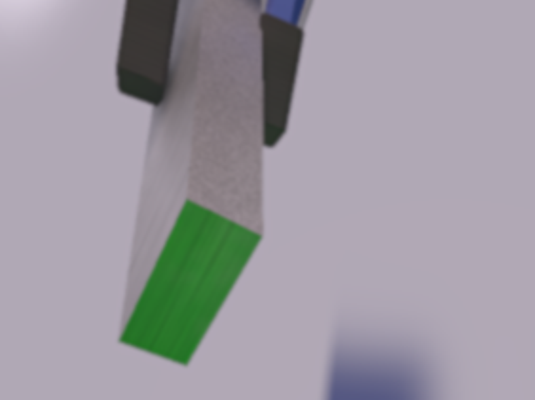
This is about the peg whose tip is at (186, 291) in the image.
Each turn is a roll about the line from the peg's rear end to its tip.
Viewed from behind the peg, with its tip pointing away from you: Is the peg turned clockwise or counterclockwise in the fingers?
Counterclockwise
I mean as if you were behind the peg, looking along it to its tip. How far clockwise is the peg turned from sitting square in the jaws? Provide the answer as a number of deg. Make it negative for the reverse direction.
-11.5
